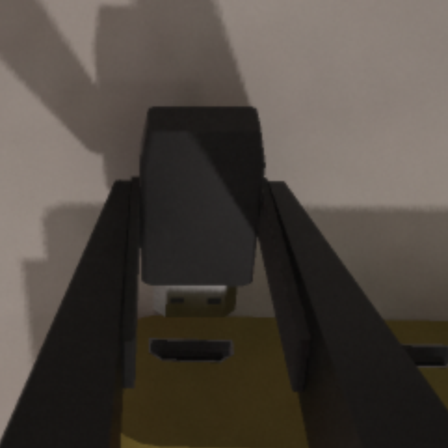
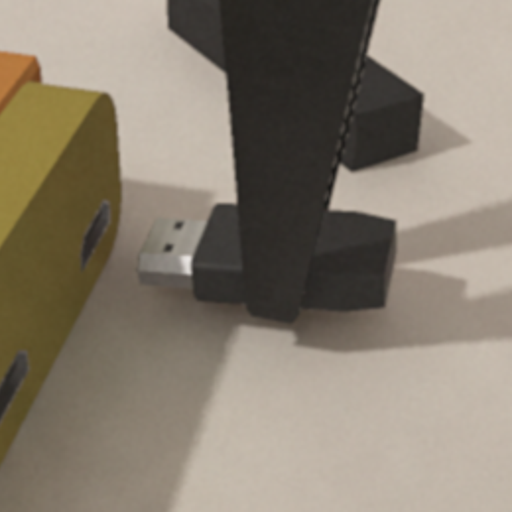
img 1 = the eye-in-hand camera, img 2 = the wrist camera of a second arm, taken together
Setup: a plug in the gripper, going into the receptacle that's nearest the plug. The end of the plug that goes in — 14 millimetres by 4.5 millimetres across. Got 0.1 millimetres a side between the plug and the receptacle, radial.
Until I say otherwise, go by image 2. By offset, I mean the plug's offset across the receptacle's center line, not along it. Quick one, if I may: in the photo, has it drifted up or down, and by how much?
Down, 1.1 mm

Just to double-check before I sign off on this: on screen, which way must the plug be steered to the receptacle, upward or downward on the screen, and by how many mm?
Upward, 1.1 mm

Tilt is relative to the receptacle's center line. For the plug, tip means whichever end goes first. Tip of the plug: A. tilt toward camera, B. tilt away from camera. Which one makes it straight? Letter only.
A

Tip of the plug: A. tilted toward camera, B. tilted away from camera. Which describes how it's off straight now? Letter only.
B

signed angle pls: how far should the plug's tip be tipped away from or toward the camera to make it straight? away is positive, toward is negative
-3°

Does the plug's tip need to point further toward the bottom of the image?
No

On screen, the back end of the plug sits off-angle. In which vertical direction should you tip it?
Down
